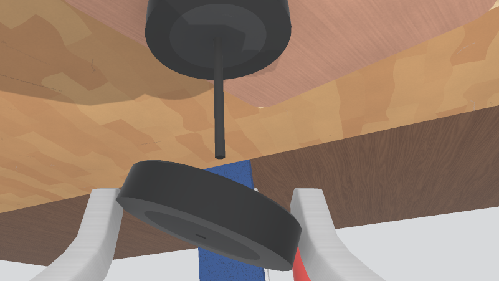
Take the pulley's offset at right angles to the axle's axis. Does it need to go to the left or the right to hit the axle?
right
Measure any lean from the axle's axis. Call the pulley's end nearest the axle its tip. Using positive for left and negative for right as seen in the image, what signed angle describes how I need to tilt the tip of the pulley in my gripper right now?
20°
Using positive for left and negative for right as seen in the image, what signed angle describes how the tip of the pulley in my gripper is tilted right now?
-20°
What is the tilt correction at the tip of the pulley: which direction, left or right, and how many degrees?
Left, 20°
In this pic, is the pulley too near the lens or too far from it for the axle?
Too far
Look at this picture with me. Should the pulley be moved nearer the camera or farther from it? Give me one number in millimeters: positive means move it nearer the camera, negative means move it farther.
+1.7 mm
